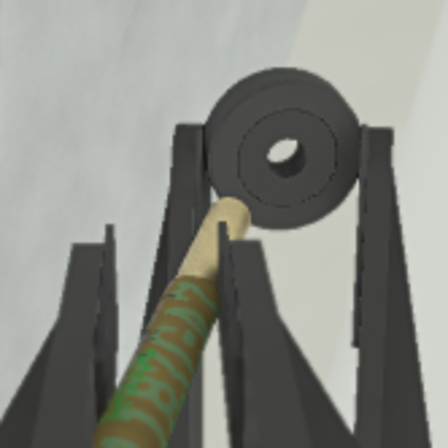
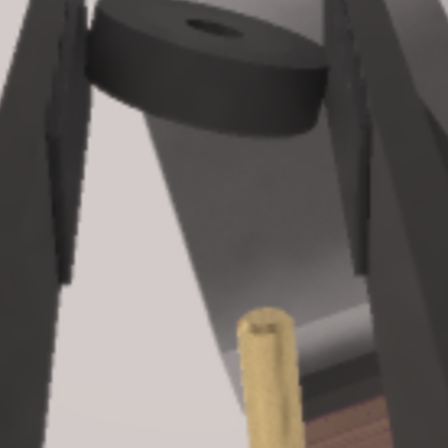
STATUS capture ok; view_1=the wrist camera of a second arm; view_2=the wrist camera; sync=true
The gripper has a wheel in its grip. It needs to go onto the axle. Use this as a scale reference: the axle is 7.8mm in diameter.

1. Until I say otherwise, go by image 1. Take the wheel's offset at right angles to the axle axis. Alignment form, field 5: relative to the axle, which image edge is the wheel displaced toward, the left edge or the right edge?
Right edge

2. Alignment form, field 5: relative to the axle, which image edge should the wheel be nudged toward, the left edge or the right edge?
Left edge

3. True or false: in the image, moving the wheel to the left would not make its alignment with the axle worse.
True

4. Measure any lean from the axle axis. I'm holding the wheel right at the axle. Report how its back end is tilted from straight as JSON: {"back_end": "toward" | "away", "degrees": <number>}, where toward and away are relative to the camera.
{"back_end": "away", "degrees": 7}

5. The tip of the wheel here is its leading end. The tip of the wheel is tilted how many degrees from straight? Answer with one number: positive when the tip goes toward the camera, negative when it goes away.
+7°

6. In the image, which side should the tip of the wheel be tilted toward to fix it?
Left

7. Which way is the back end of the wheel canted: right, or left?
It's canted left.
